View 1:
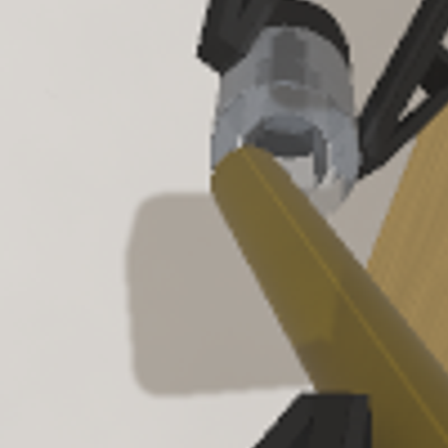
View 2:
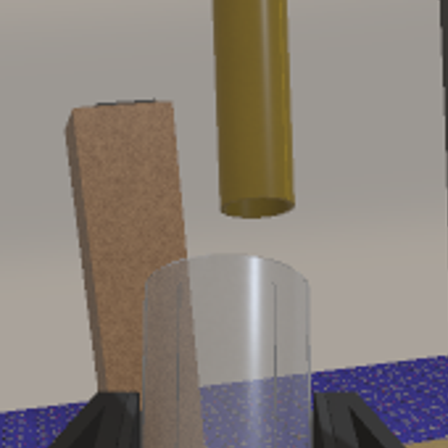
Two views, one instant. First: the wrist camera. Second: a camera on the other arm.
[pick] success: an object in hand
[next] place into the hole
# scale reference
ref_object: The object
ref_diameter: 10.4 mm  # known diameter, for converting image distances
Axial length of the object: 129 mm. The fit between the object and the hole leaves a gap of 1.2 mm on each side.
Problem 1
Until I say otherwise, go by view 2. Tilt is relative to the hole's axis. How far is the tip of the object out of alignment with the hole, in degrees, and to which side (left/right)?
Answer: 2 degrees, right
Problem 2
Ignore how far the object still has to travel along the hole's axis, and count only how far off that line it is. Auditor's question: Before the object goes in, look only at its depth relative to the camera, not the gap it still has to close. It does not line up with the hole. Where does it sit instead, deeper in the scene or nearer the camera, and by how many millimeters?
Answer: Deeper in the scene, 2.6 mm
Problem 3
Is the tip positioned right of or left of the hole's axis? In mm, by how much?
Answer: Right, 4.2 mm
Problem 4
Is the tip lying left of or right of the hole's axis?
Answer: Right
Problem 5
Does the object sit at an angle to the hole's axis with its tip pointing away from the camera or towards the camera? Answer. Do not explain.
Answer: Away
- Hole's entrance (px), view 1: [285, 157]
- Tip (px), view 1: [248, 184]
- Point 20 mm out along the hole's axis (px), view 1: [284, 207]
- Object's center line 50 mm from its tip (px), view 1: [311, 279]
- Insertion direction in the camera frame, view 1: [-0.09, -0.54, 0.84]
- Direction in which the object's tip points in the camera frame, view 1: [-0.26, -0.40, 0.88]
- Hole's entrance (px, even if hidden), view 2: [226, 288]
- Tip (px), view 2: [257, 208]
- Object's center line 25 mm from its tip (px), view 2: [250, 28]
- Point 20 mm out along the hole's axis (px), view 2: [227, 153]
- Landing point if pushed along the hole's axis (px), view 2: [257, 296]
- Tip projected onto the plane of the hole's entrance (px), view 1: [251, 152]
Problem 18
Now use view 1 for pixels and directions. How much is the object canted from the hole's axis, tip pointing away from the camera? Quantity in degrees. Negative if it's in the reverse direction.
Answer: 9
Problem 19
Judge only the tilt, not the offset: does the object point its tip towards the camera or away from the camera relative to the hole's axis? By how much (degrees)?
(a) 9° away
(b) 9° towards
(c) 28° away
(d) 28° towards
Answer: a
